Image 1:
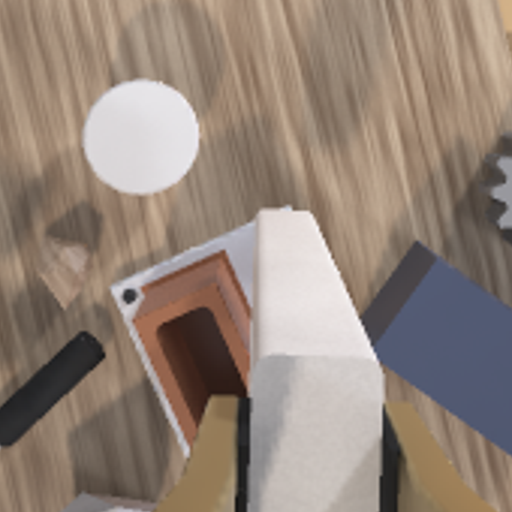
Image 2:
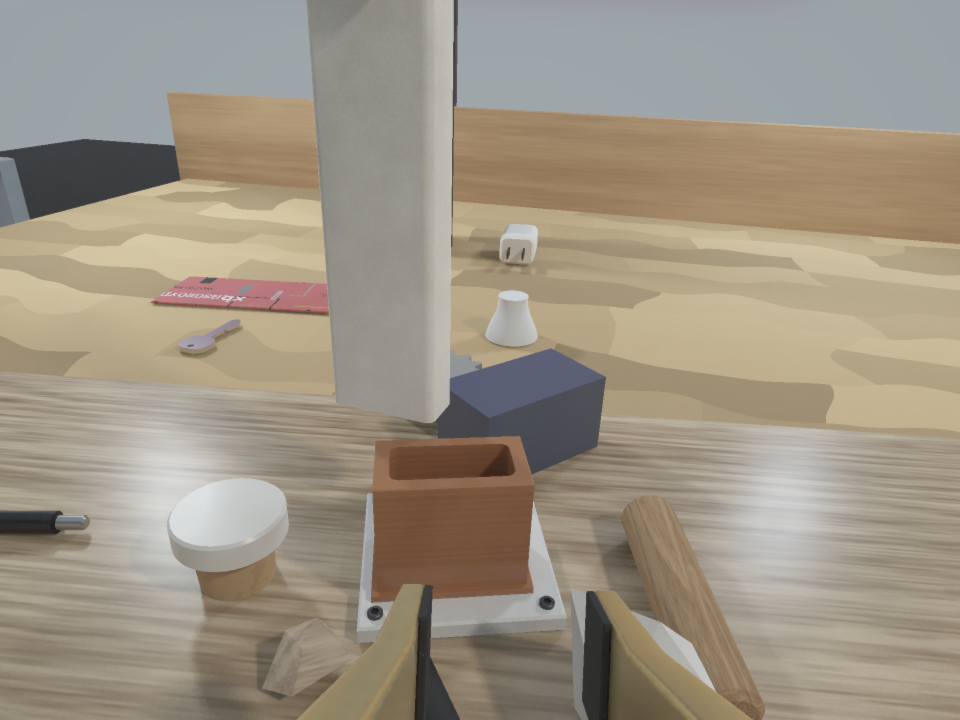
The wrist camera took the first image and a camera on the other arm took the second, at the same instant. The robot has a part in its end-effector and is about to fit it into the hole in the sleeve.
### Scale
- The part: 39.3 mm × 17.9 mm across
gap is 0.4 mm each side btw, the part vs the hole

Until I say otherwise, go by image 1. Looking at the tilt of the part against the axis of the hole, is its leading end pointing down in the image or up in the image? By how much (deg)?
0 degrees

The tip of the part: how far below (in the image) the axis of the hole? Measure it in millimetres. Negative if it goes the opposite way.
-31

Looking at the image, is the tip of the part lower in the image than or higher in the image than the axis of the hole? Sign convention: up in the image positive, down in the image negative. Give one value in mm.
31

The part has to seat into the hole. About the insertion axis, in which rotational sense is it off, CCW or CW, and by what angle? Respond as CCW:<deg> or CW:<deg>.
CW:26

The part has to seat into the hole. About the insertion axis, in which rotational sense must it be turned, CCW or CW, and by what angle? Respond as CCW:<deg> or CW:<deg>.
CCW:26
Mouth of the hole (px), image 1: [207, 375]
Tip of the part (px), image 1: [282, 275]
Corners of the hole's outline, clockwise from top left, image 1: [152, 328], [208, 302], [261, 422], [205, 448]
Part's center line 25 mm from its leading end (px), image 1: [284, 294]
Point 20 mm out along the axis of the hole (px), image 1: [203, 398]
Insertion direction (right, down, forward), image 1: [-0.02, 0.00, 1.00]
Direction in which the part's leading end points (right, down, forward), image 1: [-0.02, 0.00, 1.00]
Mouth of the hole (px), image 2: [451, 461]
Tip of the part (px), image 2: [392, 401]
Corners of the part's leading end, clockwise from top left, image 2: [332, 402], [357, 381], [451, 401], [432, 424]
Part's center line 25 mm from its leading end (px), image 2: [390, 338]
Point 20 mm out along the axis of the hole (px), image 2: [452, 407]
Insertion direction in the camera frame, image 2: [-0.03, 0.90, 0.43]
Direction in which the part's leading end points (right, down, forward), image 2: [-0.03, 0.90, 0.43]
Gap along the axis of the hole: 4 mm
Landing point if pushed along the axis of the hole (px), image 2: [392, 411]
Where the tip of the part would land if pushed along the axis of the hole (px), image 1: [281, 272]
